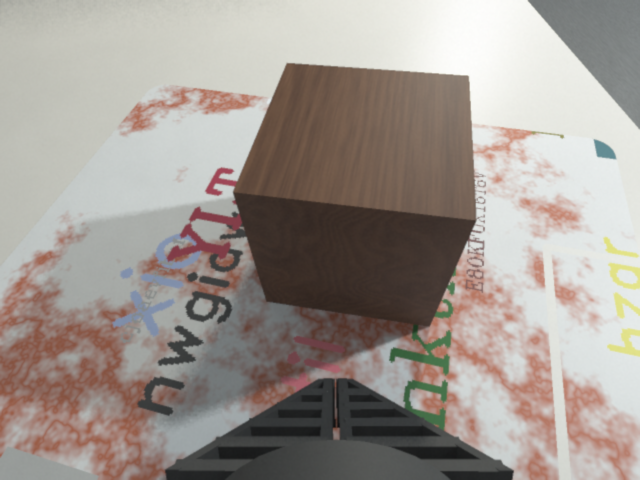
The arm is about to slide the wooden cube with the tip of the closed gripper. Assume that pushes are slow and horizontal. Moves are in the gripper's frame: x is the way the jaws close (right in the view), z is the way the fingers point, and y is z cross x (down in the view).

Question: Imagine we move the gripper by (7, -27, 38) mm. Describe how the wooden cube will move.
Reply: It slides along with almost no turn.

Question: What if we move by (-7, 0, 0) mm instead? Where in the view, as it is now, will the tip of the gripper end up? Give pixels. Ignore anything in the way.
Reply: (313, 383)
